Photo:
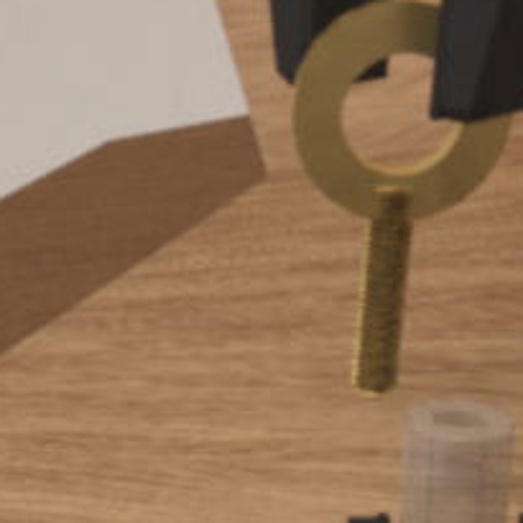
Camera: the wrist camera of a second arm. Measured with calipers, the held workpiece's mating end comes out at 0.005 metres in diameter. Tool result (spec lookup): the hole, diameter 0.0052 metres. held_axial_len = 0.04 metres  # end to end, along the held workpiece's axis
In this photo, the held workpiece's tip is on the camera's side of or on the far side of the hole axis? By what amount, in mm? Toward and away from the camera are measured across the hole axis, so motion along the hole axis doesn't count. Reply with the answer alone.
6.0 mm to the far side
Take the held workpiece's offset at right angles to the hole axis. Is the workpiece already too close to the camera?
No
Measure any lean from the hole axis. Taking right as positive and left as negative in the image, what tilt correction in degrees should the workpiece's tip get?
3°
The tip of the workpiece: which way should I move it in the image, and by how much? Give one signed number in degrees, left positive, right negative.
-3°
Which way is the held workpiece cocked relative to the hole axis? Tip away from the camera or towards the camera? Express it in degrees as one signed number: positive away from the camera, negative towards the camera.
4
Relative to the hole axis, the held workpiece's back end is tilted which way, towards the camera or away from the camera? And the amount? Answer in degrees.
4° towards
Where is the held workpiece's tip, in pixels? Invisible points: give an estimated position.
(373, 387)
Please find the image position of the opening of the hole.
(460, 416)
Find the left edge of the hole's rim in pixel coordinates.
(434, 415)
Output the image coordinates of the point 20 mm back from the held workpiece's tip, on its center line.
(390, 208)
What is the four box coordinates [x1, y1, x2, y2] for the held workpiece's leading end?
[351, 377, 395, 397]
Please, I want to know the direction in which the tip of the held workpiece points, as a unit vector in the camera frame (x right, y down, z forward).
[-0.03, 0.91, 0.42]
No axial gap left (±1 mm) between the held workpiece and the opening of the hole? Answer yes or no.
Yes
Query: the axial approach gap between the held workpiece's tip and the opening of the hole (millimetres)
0.3
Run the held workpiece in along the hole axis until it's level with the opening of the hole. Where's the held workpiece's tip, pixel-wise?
(373, 390)
